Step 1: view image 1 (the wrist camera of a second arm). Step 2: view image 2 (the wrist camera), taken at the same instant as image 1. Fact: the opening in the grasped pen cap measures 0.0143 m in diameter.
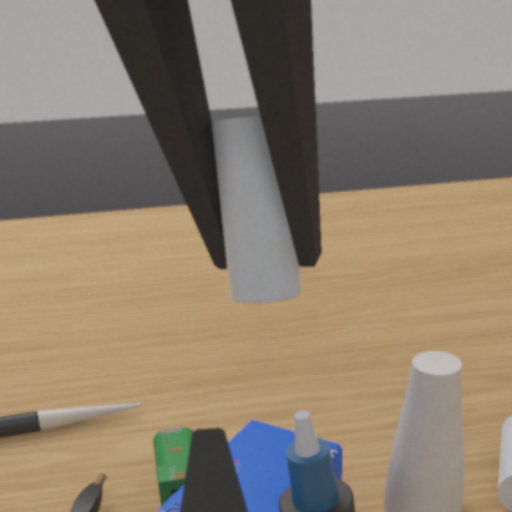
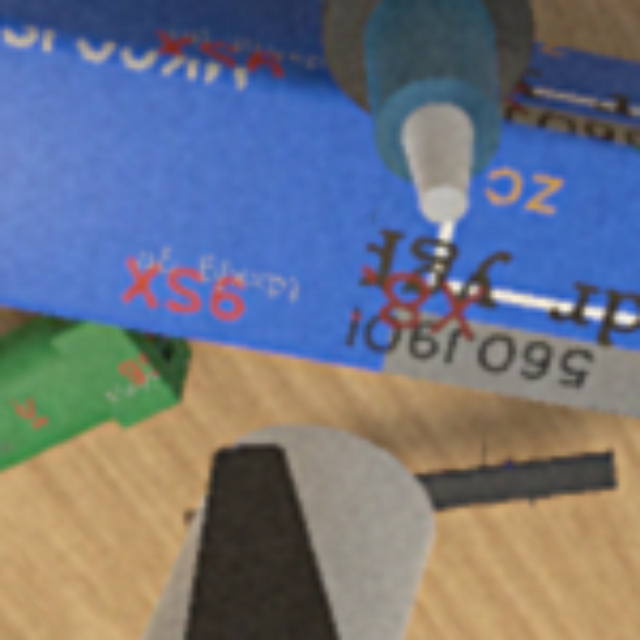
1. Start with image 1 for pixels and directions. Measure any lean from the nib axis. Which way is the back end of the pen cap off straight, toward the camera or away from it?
Away from the camera, by 14°.
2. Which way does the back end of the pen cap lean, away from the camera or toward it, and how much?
Away from the camera, 14 degrees.
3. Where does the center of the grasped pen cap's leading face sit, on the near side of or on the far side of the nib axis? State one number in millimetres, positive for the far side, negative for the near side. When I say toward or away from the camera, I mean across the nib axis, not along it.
+13
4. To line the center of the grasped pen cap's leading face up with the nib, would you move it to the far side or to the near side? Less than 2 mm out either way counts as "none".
near side
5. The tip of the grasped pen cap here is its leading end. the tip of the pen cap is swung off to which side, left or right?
left
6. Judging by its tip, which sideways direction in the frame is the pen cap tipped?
Left
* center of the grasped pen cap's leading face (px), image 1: (266, 296)
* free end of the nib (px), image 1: (301, 414)
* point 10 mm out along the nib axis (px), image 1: (296, 381)
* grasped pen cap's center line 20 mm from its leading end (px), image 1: (258, 213)
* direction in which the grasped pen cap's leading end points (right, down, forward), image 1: [0.08, 0.94, 0.34]
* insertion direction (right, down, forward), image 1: [0.14, 0.81, 0.57]
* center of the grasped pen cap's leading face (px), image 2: (324, 506)
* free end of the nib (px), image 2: (444, 205)
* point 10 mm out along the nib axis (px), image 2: (450, 275)
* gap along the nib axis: 28 mm
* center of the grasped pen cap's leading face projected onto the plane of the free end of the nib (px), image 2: (324, 284)
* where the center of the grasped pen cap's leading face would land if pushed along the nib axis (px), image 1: (283, 391)
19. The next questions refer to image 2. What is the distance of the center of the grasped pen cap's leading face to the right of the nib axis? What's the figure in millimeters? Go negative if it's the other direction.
-11
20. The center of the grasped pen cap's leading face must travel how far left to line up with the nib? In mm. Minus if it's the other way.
-11
